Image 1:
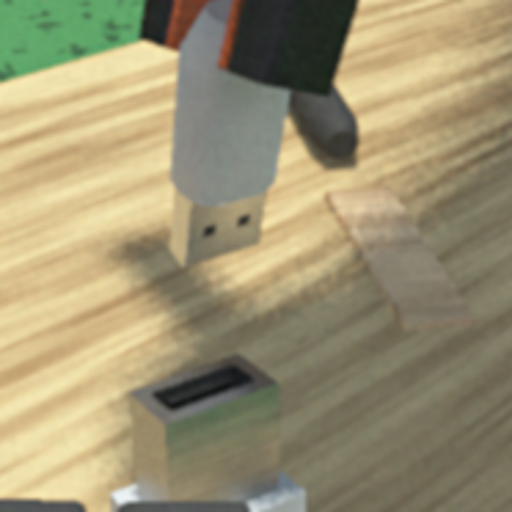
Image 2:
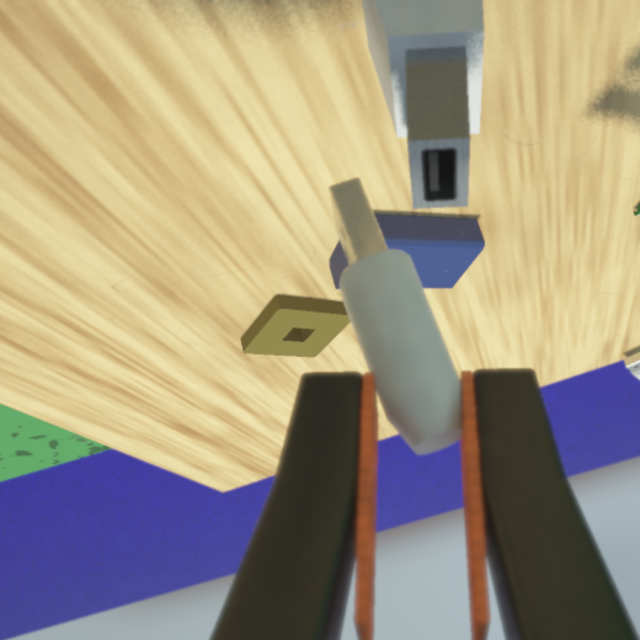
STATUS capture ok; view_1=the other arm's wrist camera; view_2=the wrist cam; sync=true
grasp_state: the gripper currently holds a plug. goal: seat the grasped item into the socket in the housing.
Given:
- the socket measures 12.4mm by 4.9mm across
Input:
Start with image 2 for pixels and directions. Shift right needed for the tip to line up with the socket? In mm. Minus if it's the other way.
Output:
13.9

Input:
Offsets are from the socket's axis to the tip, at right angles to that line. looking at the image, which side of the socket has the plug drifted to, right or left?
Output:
left
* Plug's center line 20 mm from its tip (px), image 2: (394, 327)
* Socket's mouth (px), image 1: (203, 387)
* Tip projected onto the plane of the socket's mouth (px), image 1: (217, 325)

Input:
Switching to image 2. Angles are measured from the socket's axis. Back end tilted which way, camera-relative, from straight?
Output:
Away from the camera.
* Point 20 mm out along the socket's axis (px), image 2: (442, 287)
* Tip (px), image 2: (347, 205)

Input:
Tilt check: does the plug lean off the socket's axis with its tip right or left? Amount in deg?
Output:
Left, 19 deg
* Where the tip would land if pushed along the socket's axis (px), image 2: (348, 134)
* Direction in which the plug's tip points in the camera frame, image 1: [-0.01, 0.73, 0.68]
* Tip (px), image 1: (214, 247)
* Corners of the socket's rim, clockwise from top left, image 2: (422, 150), (455, 149), (454, 199), (425, 200)
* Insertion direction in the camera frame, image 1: [0.09, 0.91, 0.41]
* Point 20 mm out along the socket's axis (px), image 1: (196, 244)

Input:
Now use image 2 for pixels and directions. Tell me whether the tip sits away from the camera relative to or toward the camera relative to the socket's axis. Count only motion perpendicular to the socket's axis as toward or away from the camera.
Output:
Toward
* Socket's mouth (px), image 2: (439, 176)
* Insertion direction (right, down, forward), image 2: [-0.01, -0.96, 0.29]
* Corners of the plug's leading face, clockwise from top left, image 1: (168, 248), (243, 225), (259, 245), (183, 269)

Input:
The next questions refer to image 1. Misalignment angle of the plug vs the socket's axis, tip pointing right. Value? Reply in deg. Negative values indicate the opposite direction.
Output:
-7

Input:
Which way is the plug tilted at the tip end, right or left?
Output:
Left
